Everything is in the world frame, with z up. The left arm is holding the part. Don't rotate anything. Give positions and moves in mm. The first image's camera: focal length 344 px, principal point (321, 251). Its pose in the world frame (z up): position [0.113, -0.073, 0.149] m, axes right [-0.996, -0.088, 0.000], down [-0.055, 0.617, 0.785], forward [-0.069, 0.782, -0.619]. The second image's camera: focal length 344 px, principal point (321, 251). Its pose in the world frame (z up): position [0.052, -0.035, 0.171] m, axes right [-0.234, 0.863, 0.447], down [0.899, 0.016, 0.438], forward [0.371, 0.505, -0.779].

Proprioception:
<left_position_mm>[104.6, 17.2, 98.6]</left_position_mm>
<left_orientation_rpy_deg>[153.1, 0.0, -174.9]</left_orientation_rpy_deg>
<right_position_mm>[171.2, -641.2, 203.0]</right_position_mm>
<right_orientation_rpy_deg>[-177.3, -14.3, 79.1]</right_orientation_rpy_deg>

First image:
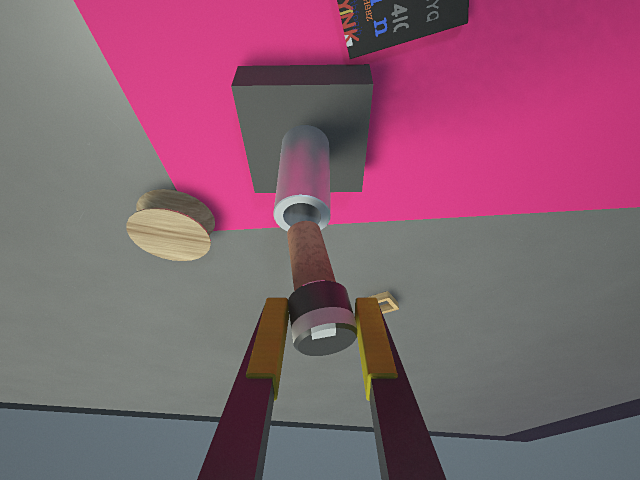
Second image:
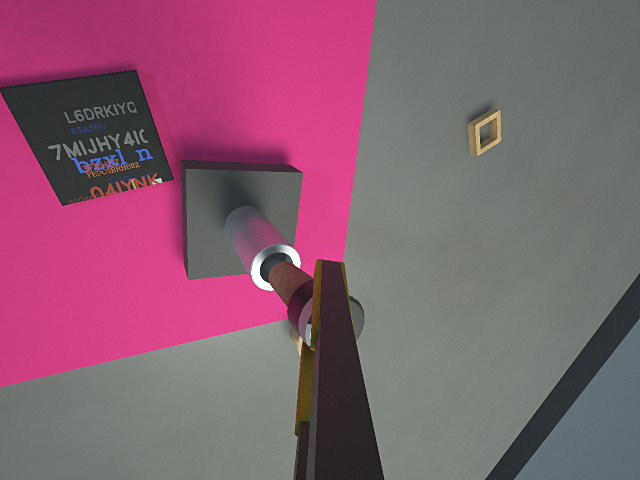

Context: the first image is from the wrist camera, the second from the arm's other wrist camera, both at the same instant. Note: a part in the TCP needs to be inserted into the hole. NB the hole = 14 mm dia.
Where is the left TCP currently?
[104.6, 17.2, 98.6]
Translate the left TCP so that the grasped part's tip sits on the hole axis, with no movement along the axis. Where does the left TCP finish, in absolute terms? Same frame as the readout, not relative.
[105.5, 17.6, 98.6]
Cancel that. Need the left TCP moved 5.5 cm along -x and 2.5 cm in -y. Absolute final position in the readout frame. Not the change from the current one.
[49.6, -7.8, 98.6]
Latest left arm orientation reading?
[153.1, 0.0, -174.9]
